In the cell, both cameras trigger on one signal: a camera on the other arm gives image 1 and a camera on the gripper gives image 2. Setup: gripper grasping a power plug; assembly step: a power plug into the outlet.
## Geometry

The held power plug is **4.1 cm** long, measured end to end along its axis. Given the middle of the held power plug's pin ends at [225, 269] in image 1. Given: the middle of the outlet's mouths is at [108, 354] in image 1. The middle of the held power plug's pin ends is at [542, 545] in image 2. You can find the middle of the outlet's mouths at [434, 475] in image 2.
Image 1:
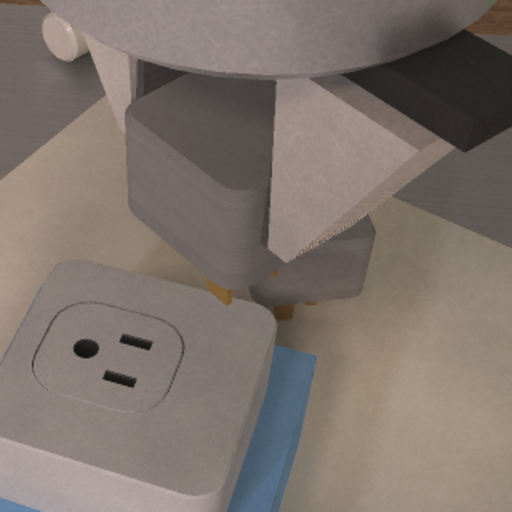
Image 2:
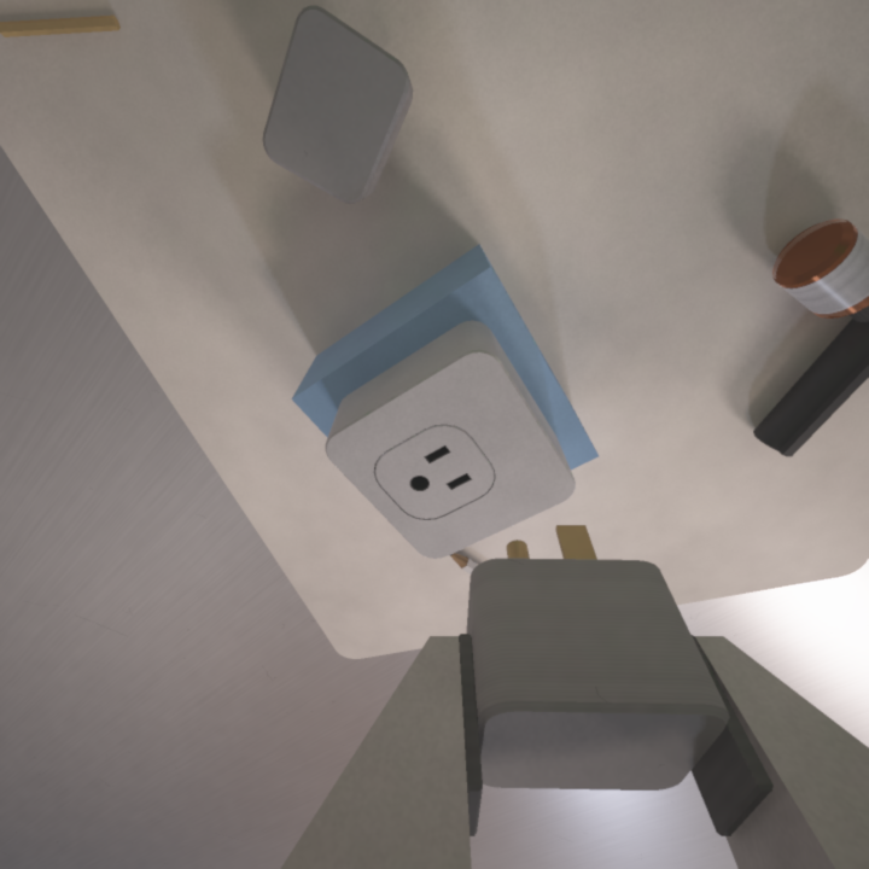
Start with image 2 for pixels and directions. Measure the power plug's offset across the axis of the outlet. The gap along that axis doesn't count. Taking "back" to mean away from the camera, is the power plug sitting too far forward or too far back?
too far forward
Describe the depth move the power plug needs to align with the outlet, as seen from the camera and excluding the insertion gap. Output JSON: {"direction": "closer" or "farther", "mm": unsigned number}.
{"direction": "farther", "mm": 8.7}
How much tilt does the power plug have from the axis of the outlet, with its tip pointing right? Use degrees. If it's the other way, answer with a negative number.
1.4
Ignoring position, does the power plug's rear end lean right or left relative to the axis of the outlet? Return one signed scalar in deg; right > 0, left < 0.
-1.4
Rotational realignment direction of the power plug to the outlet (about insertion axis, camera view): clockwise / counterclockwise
counterclockwise
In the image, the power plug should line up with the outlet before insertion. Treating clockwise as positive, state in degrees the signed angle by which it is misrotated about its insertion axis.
+33.6°
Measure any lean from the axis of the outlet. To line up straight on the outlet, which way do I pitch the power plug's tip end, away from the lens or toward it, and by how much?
Away from the lens, 2.7°
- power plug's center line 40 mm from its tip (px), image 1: [232, 124]
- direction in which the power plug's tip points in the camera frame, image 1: [0.13, 0.69, 0.71]
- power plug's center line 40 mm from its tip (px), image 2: [588, 746]
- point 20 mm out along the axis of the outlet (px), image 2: [434, 518]
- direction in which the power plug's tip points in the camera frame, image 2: [0.02, -0.57, 0.82]
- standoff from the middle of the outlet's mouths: 42.6 mm
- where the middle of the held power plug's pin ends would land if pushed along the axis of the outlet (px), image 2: [514, 442]
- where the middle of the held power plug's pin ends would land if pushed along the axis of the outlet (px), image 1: [211, 393]
